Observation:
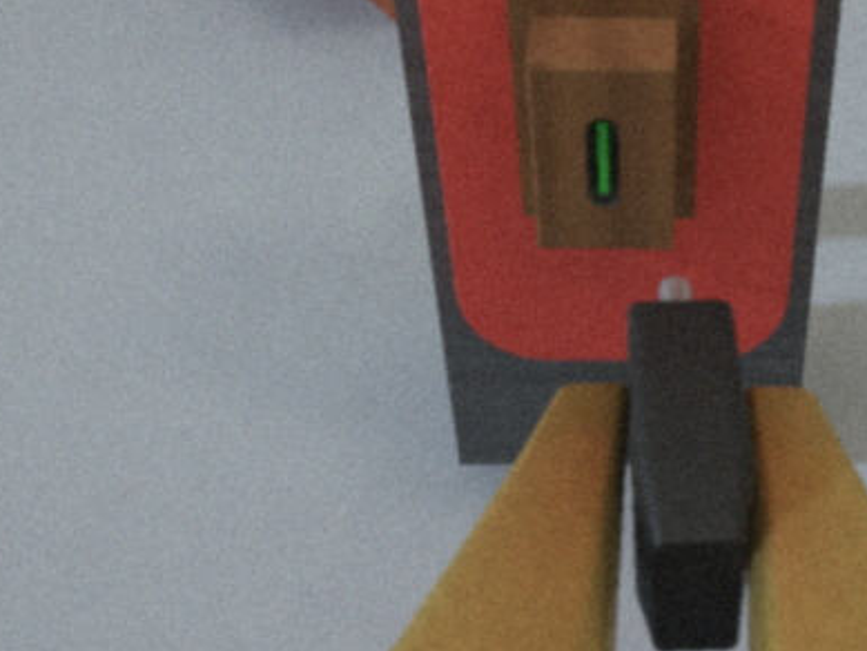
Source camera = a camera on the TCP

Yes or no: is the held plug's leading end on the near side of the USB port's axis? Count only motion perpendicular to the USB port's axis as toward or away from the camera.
No
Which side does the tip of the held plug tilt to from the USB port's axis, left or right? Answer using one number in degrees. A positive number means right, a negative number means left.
-3
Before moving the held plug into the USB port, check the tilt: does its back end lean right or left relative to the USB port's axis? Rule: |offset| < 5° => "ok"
ok
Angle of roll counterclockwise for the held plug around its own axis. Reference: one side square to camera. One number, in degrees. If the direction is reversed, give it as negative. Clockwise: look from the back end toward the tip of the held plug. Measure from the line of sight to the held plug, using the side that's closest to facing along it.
-4
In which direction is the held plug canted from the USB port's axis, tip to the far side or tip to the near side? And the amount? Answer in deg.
0°
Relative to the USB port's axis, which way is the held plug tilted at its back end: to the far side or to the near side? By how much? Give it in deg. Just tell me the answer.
0°
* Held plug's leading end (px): (674, 316)
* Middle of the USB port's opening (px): (602, 164)
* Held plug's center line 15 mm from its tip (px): (684, 445)
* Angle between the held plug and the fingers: 4°
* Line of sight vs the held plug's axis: 38°
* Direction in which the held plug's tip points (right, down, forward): [-0.06, -0.70, 0.71]
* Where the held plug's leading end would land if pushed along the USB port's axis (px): (674, 232)
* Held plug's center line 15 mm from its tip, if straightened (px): (673, 446)
